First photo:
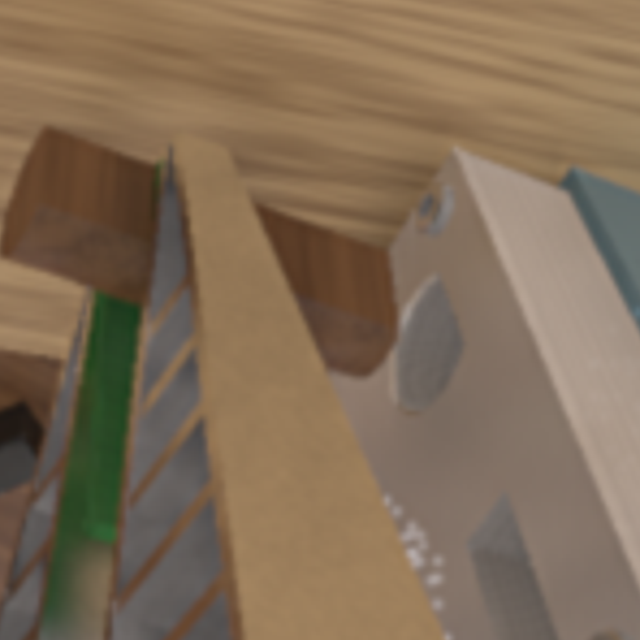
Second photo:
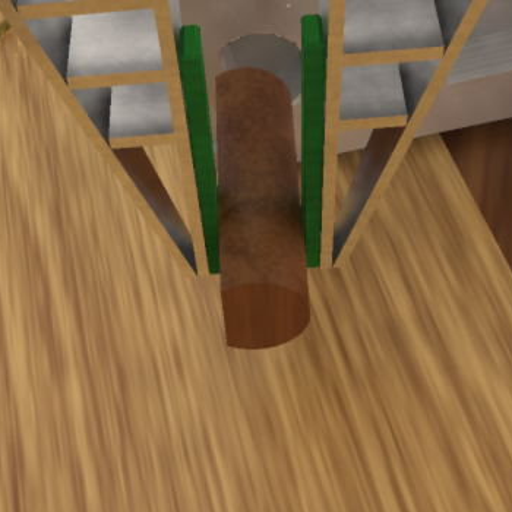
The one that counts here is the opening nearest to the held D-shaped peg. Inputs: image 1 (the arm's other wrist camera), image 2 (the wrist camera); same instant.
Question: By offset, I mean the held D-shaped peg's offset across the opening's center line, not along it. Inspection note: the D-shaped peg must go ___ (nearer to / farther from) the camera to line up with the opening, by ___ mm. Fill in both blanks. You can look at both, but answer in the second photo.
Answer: Farther from, 1.5 mm

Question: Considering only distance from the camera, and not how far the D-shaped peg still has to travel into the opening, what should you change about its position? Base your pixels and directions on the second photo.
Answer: Move it farther from the camera

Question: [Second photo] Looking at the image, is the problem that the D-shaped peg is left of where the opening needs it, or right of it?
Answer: It's left of it.

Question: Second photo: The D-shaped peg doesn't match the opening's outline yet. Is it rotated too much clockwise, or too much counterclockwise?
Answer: It's rotated too much clockwise.

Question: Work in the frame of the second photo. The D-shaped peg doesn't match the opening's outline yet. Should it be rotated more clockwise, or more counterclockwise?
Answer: It should be rotated more counterclockwise.
